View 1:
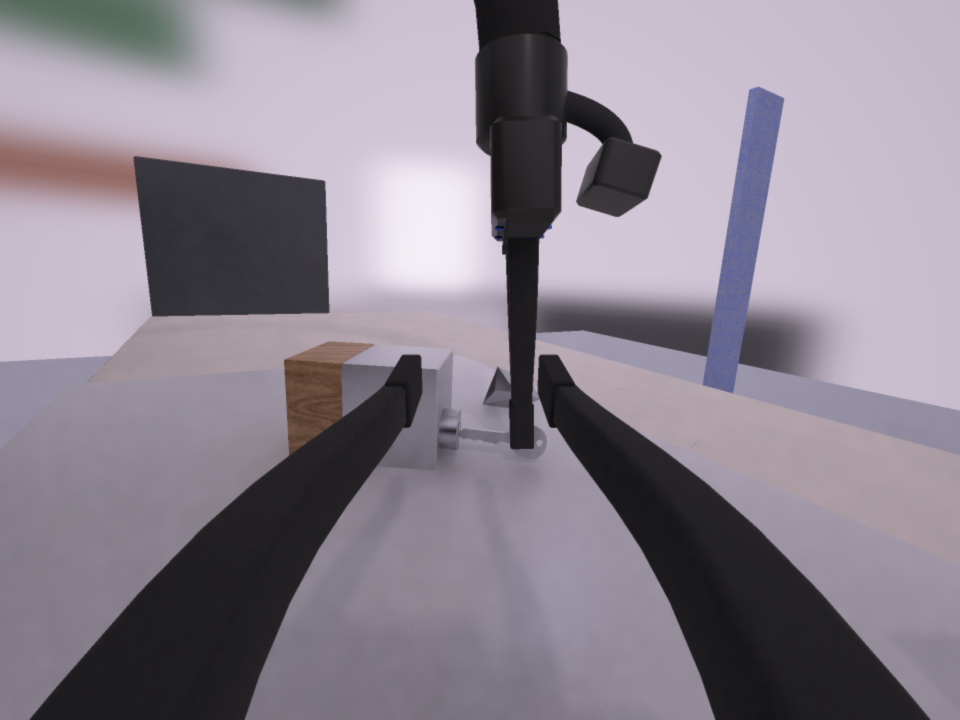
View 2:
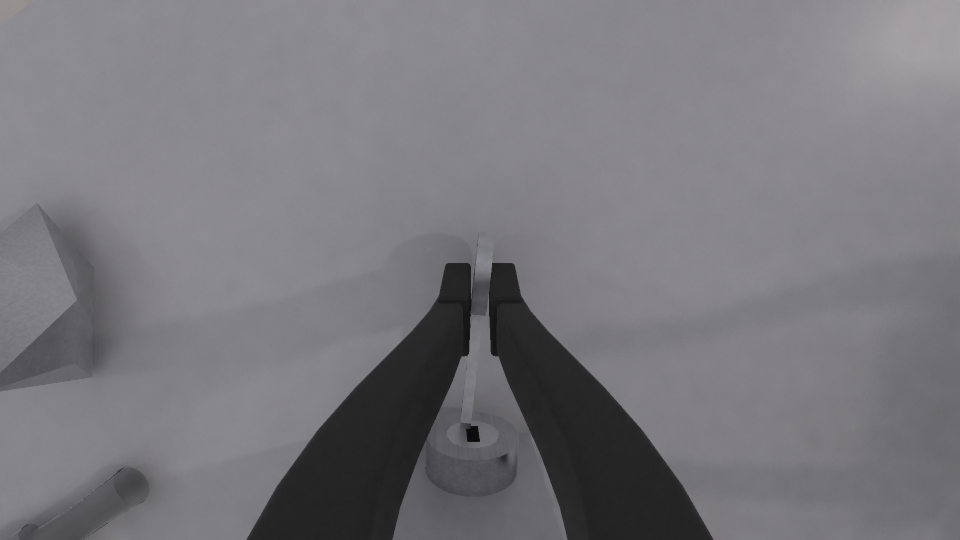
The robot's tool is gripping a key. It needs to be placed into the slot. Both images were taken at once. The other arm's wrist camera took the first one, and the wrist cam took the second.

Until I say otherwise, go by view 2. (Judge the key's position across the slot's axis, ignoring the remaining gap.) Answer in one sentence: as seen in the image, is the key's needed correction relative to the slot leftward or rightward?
Its needed correction is rightward.
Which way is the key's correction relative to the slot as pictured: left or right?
Right
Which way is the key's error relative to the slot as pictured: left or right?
Left
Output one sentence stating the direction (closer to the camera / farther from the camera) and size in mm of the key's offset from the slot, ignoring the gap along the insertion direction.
The key is 3 mm farther from the camera.
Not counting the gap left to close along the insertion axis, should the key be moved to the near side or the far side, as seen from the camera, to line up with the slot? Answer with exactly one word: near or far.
near
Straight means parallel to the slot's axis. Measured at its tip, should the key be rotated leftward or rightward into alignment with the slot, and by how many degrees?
Rightward, 3°
